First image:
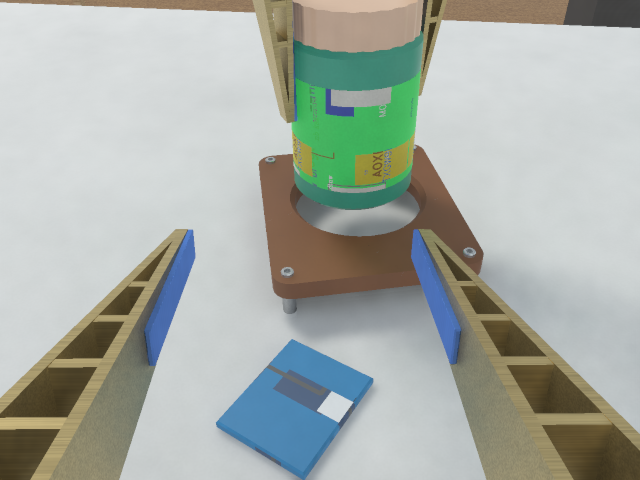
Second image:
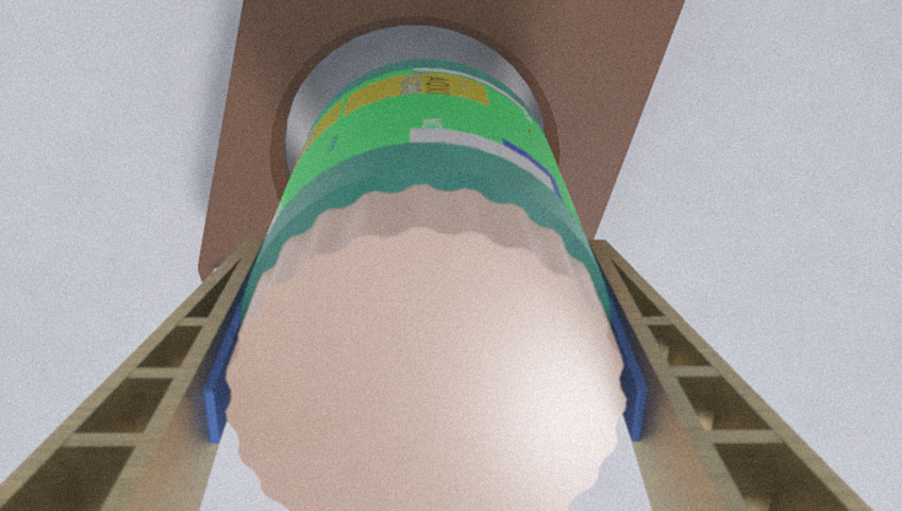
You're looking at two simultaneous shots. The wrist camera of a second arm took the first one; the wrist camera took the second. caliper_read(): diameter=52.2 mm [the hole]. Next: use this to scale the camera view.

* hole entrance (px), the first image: (357, 194)
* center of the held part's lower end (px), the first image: (352, 179)
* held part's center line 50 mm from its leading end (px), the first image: (354, 58)
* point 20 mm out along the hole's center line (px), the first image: (358, 152)
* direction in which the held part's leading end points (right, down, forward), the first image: [0.02, 0.79, 0.62]
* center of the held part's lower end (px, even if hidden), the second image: (426, 181)
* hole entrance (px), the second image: (415, 163)
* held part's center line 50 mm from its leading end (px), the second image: (426, 312)
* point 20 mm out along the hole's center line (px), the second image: (414, 202)
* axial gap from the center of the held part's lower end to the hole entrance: 7.4 mm
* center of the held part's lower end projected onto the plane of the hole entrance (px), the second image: (427, 168)
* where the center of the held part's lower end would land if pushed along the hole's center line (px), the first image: (352, 195)
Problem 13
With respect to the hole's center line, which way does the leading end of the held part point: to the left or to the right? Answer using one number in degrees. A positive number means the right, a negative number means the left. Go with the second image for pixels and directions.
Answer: 0
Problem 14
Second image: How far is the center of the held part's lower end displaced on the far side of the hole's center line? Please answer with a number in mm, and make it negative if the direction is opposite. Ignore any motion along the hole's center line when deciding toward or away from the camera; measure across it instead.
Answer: +0.8
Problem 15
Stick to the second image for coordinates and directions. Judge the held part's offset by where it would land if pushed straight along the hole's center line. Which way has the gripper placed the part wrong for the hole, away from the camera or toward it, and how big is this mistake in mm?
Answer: Away from the camera, 0.8 mm.
